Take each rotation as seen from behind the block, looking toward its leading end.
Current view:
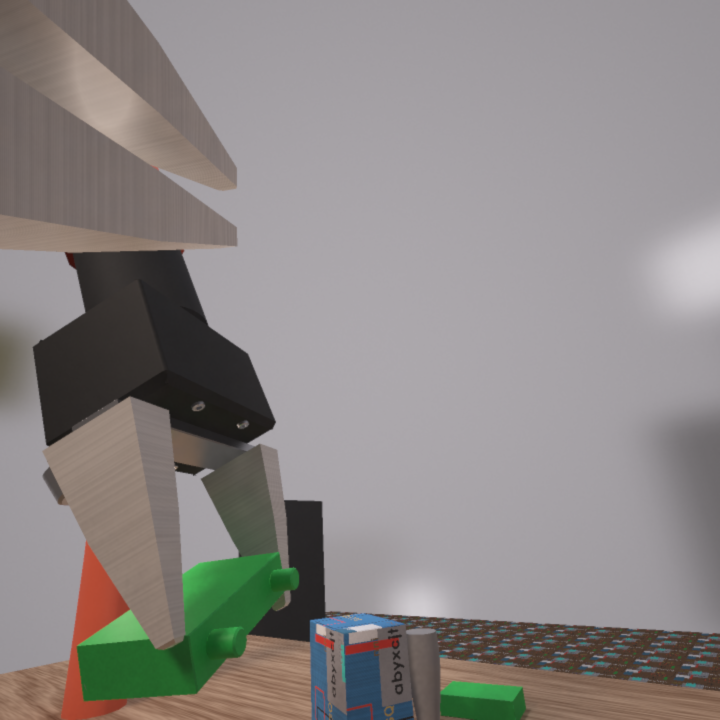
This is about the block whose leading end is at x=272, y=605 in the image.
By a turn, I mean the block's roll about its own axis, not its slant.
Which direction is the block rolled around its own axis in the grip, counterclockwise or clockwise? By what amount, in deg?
18° clockwise
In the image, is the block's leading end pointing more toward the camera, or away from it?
Toward
